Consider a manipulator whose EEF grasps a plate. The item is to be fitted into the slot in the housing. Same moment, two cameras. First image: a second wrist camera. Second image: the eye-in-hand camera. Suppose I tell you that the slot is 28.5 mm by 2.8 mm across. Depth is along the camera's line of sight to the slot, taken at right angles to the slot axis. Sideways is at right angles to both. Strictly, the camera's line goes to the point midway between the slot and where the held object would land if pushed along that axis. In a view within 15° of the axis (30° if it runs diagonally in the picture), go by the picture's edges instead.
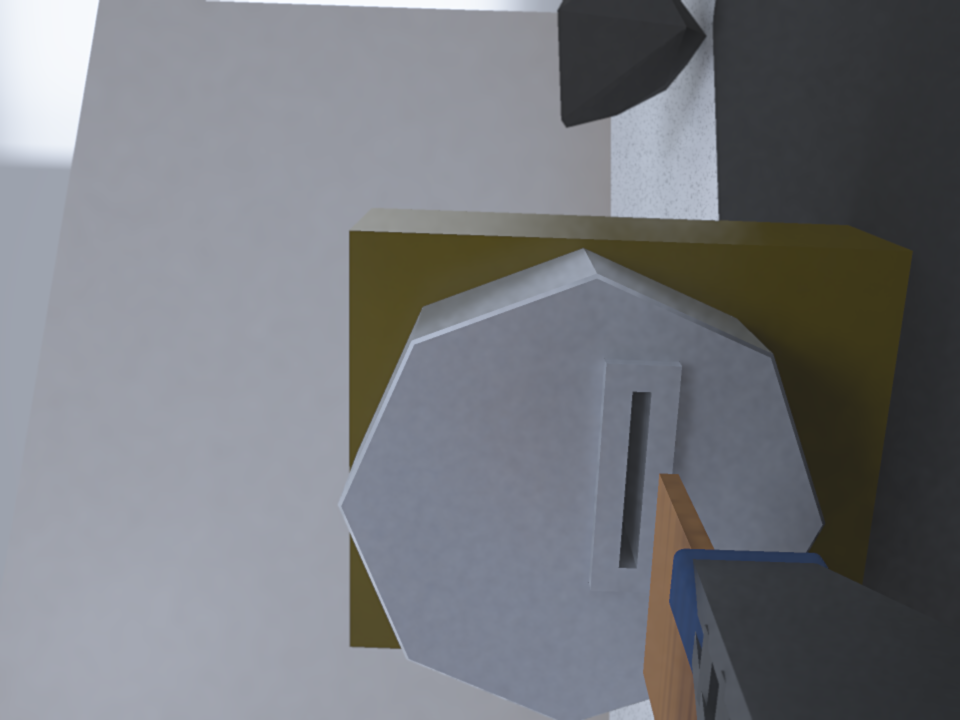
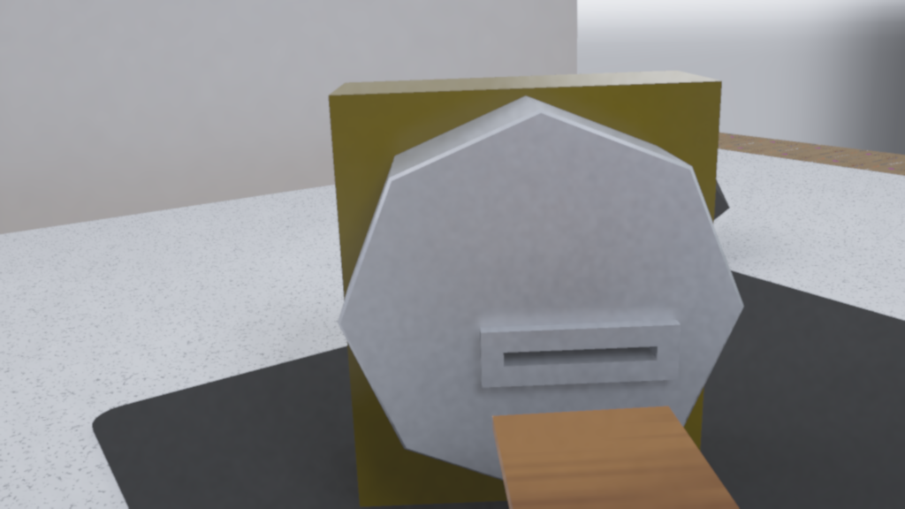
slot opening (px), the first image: (634, 482)
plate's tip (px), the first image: (660, 575)
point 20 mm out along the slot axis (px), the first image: (655, 541)
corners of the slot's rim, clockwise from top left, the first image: (632, 391), (651, 392), (636, 568), (618, 567)
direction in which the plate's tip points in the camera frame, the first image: [0.03, -0.23, 0.97]
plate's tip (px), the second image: (580, 417)
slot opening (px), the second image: (580, 356)
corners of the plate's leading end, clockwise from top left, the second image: (492, 415), (668, 405), (667, 419), (492, 429)
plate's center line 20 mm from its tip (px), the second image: (611, 485)
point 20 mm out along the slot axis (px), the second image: (602, 406)
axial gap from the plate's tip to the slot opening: 22 mm
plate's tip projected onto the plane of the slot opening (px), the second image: (559, 360)
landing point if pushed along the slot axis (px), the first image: (637, 506)
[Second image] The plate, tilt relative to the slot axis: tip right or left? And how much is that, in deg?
left, 2 degrees
